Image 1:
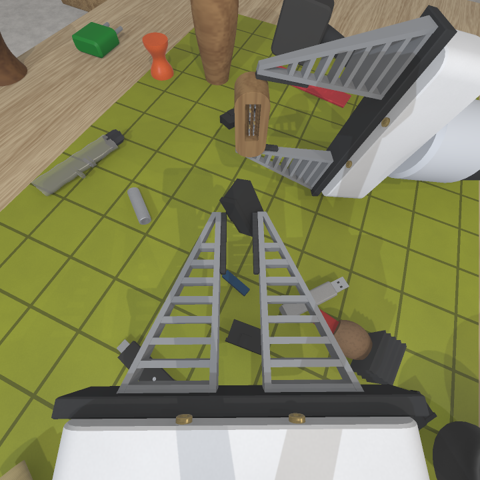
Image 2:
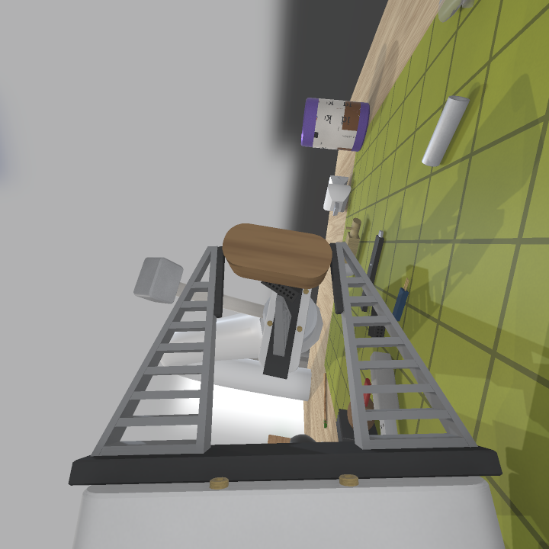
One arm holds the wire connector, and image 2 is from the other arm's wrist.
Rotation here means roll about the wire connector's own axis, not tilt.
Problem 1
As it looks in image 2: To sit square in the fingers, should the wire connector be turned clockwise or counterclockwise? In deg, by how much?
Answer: counterclockwise, 24°

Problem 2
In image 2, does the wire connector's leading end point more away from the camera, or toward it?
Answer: toward

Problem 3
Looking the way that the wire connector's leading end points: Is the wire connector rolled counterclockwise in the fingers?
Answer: yes
